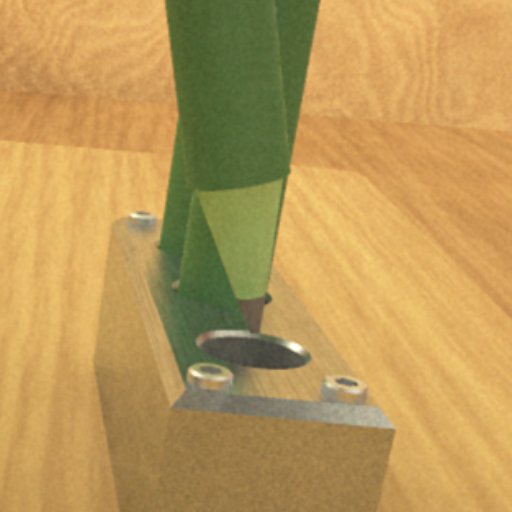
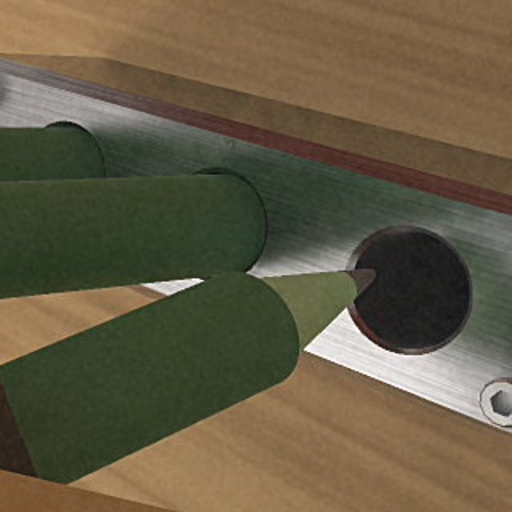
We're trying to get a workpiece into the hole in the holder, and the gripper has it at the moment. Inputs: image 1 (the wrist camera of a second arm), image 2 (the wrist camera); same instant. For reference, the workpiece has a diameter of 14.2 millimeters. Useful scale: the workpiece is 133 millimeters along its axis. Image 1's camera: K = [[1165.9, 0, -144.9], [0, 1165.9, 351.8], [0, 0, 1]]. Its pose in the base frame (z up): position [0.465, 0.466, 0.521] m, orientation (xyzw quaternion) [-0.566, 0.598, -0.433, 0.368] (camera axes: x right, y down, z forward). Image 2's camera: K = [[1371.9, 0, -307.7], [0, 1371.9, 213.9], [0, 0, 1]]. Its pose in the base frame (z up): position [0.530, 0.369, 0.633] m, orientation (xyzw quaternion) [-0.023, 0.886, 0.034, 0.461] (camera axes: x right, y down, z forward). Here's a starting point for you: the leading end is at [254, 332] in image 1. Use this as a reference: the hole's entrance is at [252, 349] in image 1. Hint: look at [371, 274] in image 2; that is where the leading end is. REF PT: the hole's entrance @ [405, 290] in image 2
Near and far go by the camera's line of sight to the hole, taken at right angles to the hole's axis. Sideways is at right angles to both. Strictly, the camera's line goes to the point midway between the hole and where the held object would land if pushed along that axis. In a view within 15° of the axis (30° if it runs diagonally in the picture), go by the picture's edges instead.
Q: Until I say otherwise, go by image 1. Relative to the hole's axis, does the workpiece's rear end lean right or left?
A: Left
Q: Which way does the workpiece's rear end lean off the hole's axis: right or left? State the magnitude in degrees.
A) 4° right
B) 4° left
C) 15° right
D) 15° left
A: D
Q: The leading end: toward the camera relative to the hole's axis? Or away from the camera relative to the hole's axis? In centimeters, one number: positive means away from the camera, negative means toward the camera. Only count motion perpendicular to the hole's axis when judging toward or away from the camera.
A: +0.4
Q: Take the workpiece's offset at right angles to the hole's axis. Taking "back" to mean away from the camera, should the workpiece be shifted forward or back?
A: forward
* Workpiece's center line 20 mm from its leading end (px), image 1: [240, 200]
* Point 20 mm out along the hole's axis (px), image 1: [277, 214]
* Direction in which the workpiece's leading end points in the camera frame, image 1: [0.19, 0.94, 0.27]
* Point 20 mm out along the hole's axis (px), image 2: [315, 302]
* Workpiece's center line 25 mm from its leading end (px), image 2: [236, 334]
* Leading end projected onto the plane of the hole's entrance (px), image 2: [376, 273]
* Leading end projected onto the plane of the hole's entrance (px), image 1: [253, 340]
